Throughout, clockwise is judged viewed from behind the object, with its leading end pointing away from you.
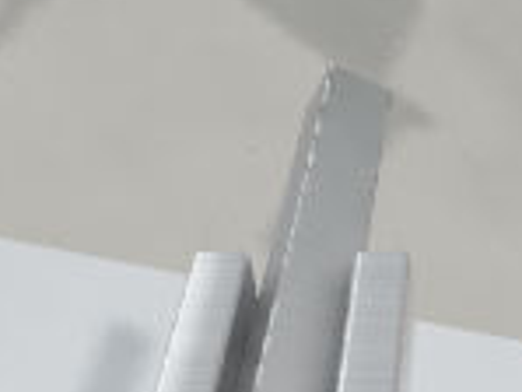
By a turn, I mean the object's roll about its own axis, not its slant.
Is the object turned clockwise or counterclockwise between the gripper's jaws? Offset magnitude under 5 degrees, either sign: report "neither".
Clockwise
